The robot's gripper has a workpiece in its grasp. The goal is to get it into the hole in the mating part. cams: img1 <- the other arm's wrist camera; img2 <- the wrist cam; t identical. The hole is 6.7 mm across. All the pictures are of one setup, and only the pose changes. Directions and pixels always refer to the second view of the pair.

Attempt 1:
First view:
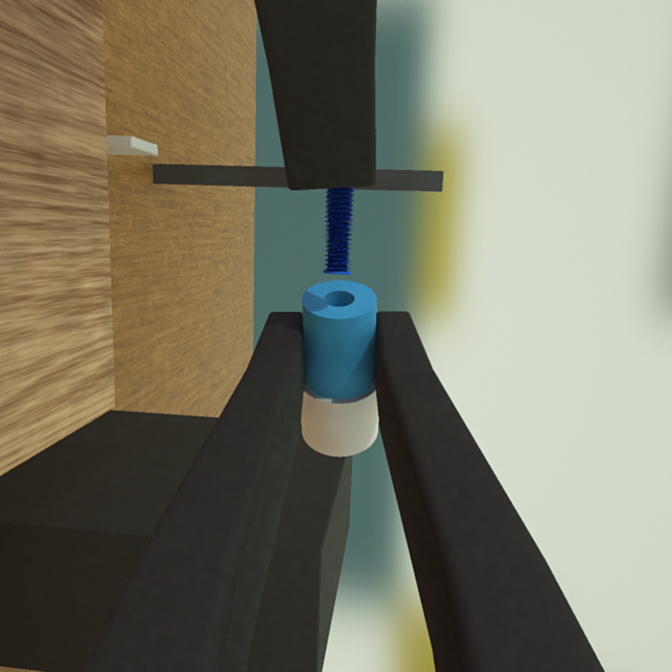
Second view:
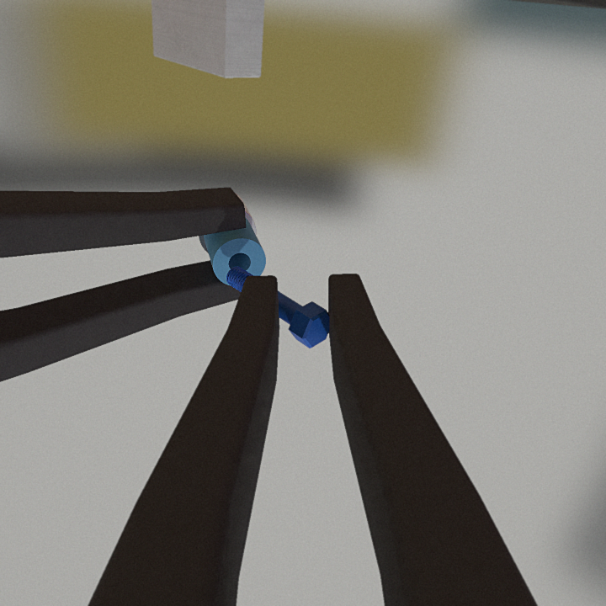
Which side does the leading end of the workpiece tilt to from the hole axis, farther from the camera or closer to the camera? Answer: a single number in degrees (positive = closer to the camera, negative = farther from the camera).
9
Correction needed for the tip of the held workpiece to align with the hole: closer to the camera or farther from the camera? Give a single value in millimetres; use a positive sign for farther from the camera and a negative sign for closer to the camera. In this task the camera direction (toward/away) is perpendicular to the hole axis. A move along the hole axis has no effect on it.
1.2
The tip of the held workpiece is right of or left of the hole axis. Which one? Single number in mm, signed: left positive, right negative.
2.8

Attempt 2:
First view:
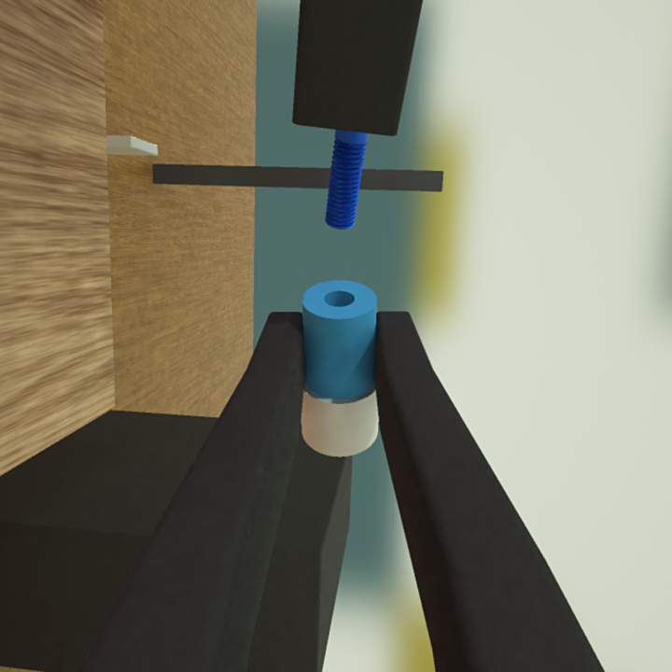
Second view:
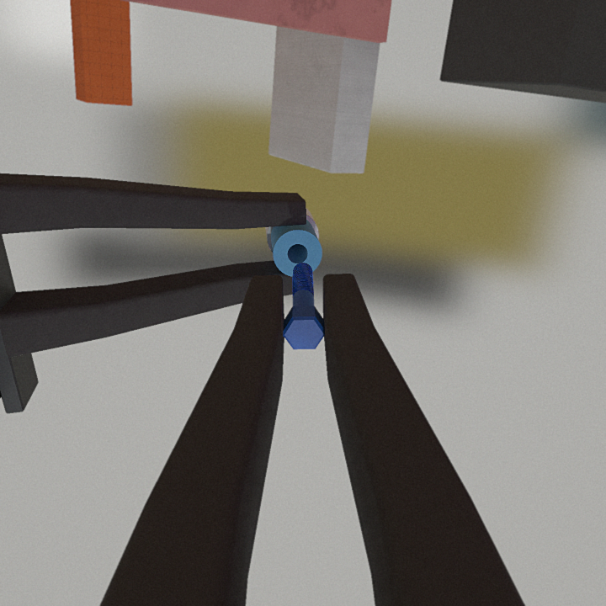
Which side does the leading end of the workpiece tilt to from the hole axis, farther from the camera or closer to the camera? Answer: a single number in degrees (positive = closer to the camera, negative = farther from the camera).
6
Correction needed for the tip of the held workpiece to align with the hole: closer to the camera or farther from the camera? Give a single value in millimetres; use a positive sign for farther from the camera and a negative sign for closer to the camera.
-0.1
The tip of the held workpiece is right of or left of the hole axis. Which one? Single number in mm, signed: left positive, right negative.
0.0
